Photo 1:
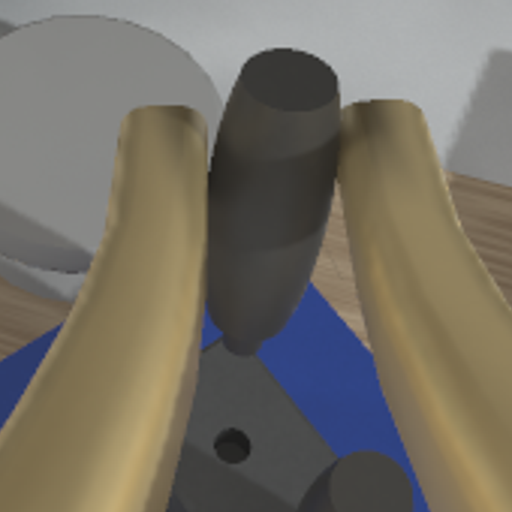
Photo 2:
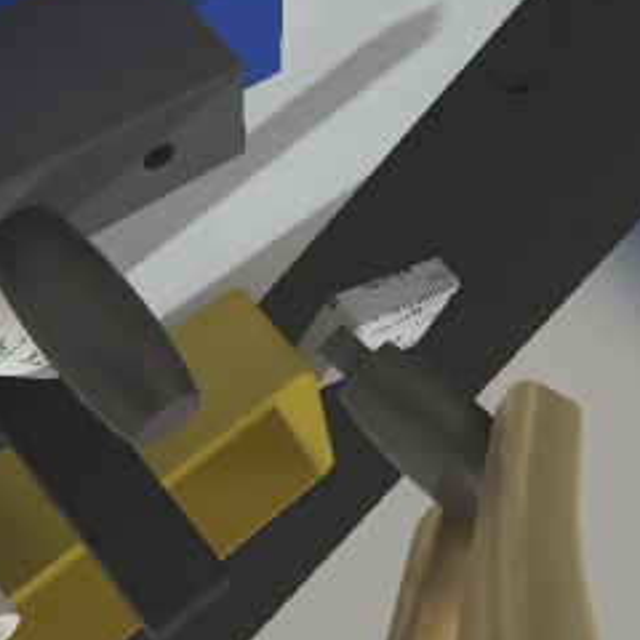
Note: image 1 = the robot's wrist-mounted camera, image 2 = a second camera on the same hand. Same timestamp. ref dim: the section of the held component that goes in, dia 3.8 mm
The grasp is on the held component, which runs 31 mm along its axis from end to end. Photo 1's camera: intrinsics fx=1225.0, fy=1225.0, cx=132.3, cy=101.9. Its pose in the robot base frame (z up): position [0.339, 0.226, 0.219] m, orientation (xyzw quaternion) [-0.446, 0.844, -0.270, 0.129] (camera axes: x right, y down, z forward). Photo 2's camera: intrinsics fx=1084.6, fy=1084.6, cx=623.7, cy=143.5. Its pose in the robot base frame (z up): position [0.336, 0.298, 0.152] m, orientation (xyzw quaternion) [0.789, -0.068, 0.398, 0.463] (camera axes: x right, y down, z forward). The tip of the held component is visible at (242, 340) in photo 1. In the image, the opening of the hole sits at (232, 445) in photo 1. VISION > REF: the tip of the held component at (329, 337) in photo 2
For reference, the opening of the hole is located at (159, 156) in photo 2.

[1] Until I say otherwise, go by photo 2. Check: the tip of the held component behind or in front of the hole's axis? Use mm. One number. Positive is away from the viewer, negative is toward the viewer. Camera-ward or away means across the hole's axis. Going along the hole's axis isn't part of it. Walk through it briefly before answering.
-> Photo 2: tip at (329, 337), hole at (159, 156)
Photo 1: tip at (242, 340), hole at (232, 445)
Let g be the gap along the axis, d the offset away from photo 2's camera, and s the offset to the right in photo 2
s ≈ 1.1 mm
In photo 2 it looks 25.0 mm out along the axis: 0.87 g + 0.5 d = 25.0
In photo 1 it looks 9.2 mm out along the axis: 0.34 g + 0.88 d + 0.34 s = 9.2
Solving: g = 29.5 mm, d = -1.4 mm
=> -1.4
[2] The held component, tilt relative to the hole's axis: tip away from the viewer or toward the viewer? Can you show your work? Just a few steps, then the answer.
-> If it were straight, the held component would be seen about 72° from end-on
It's seen about 84° from end-on
Its back end leans 84 - 72 = 12° away from the viewer, so its tip points toward the viewer
=> Toward
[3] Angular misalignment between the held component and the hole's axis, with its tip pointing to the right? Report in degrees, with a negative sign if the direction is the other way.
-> -7
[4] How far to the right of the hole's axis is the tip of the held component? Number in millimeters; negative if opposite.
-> 1.1
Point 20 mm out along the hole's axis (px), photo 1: (250, 376)
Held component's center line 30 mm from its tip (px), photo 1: (287, 91)
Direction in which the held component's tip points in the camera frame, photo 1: [-0.05, 0.75, 0.66]
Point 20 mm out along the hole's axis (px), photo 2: (268, 282)
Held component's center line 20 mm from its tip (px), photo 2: (472, 466)
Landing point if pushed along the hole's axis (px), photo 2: (163, 144)
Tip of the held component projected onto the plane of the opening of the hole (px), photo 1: (216, 450)
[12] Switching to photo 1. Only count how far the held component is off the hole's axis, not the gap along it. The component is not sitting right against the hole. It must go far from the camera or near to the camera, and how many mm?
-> Far from the camera, by 1.0 mm.
